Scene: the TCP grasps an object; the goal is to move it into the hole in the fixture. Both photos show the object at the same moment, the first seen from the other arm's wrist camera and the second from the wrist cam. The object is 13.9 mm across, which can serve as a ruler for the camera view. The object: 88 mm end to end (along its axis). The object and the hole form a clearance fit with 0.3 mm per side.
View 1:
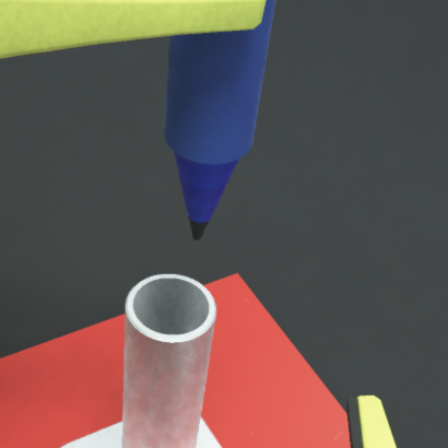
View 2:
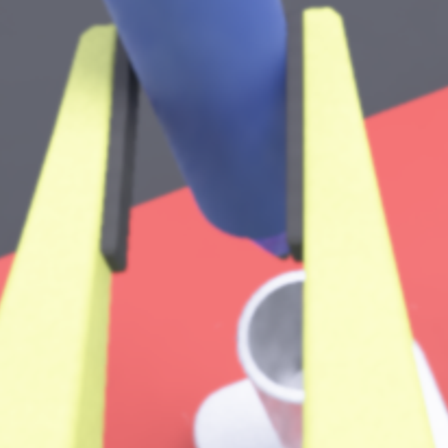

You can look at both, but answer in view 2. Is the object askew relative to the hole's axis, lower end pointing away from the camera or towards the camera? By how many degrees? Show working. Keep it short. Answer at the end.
Lower end at (284, 256)
50 mm back along its center line: (208, 39)
If it were straight, that would be at (208, 39)
The difference has a component of 0.0 px away from the camera
At about 9.66 px/mm, that's 0.0 / 9.66 = 0.0 mm
Its tail end leans asin(0.0 / 50) = 0° that way
Answer: 0 deg
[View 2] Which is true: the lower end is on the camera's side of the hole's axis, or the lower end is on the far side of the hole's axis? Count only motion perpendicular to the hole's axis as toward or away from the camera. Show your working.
View 2: lower end at (284, 256), hole at (303, 334)
View 1: lower end at (197, 237), hole at (171, 305)
Let g be the gap along the axis, d the offset away from view 2's camera, and s the offset to the right in view 2
s ≈ 1.0 mm
In view 2 it looks 9.1 mm out along the axis: 0.35 g + 0.94 d - 0.01 s = 9.1
In view 1 it looks 12.1 mm out along the axis: 0.67 g + 0.39 d - 0.63 s = 12.1
Solving: g = 17.1 mm, d = 3.3 mm
Answer: Far side
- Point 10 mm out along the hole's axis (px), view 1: (174, 268)
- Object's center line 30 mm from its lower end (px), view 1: (213, 86)
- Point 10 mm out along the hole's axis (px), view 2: (293, 306)
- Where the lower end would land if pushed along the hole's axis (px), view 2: (302, 306)
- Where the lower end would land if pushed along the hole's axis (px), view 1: (189, 303)
